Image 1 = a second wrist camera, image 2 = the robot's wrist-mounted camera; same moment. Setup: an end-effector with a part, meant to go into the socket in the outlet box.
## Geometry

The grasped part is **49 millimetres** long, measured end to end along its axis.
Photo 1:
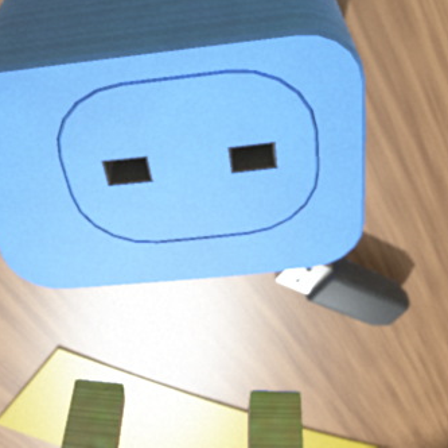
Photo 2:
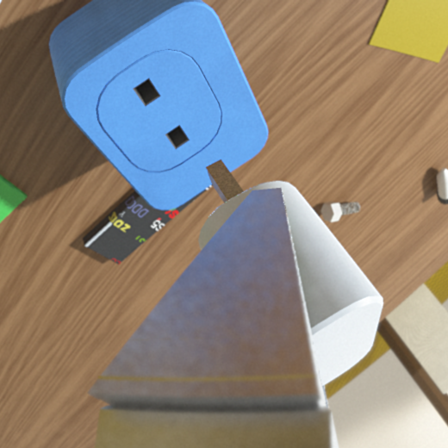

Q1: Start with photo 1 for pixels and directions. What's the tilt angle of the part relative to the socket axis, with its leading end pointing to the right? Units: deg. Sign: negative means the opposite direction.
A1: 3

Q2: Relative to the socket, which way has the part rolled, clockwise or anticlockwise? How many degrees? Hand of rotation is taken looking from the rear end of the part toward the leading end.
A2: clockwise, 9°

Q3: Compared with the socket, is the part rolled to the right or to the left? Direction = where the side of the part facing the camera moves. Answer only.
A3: right

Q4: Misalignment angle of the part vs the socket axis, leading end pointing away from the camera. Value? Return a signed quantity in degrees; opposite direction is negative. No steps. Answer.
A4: 0

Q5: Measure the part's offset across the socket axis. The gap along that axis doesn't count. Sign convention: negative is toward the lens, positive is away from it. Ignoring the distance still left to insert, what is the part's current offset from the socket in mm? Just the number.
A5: 2
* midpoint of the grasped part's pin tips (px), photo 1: (187, 393)
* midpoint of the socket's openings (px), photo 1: (189, 165)
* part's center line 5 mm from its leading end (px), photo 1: (184, 426)
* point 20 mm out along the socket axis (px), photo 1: (188, 246)
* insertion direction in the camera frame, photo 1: [0.04, -0.50, 0.87]
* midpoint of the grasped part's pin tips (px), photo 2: (225, 198)
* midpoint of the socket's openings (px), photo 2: (162, 115)
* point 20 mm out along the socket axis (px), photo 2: (183, 149)
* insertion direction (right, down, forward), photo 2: [-0.50, -0.70, 0.51]
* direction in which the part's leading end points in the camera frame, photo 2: [-0.51, -0.72, 0.47]
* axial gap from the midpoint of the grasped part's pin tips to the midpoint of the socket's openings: 45 mm
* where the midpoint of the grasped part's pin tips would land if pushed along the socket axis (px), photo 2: (169, 112)
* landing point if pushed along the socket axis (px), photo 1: (190, 175)
